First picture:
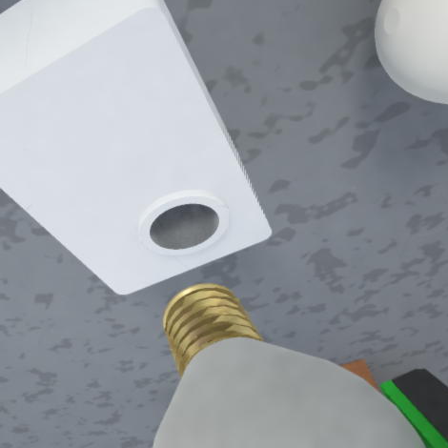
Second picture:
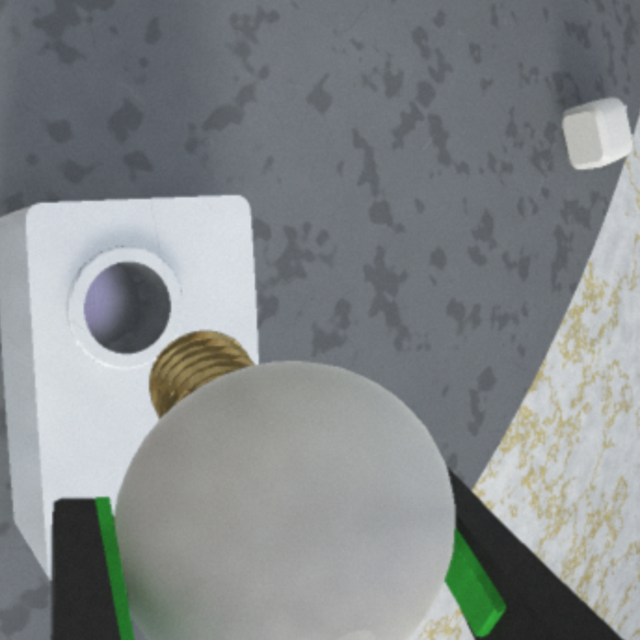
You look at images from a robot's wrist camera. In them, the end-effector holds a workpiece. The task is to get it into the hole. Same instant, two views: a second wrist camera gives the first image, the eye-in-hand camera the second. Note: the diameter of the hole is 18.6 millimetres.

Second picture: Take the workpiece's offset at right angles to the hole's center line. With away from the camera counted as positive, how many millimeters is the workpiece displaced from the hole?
2.6 mm
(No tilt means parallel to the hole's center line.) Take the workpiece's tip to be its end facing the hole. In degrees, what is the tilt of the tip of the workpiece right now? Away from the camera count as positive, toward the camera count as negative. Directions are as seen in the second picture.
+6.0°
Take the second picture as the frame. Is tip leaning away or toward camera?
away
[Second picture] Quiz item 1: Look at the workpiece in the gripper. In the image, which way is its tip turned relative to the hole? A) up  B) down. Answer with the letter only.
A
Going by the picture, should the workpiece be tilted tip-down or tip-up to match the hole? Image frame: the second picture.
tip-down
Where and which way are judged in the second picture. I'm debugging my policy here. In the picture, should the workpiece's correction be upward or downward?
Upward
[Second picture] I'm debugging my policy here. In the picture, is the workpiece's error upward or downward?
Downward
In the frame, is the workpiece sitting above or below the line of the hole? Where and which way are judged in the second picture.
Below
